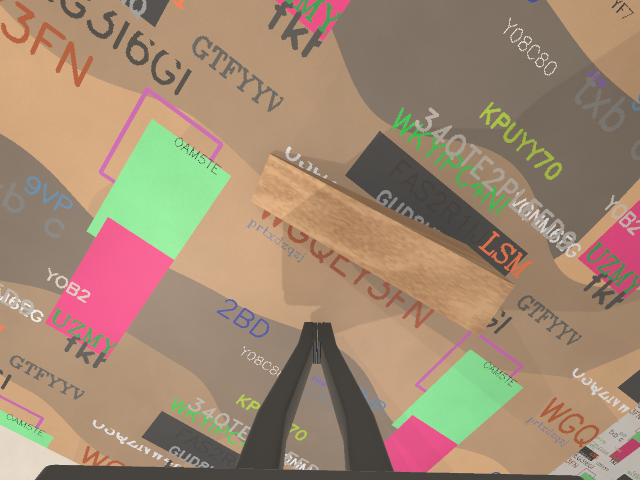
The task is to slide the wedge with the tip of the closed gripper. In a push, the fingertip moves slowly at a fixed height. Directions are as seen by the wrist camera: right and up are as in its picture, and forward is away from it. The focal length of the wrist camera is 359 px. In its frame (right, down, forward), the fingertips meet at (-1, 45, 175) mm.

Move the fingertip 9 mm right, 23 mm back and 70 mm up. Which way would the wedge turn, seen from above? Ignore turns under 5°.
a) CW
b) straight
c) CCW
a
